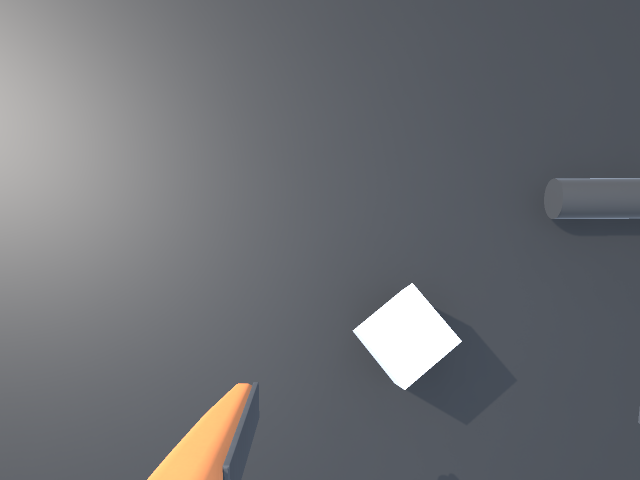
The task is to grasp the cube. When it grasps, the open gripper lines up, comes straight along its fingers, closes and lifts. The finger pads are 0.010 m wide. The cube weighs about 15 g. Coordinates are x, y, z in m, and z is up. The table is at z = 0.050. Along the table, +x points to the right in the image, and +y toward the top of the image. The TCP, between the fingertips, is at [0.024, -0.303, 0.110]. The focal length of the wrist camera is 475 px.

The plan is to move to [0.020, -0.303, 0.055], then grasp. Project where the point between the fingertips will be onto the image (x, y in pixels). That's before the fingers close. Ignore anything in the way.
[401, 381]

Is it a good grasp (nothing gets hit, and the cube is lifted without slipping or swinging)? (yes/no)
no
